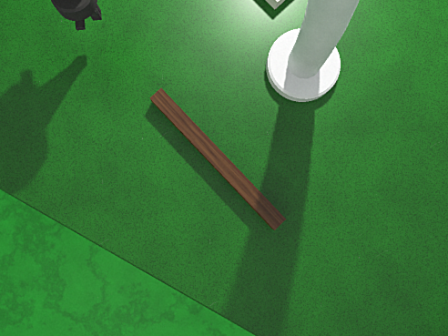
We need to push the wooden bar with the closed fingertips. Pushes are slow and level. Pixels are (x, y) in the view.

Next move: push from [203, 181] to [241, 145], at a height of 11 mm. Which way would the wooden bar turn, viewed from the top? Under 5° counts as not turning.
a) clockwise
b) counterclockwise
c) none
b
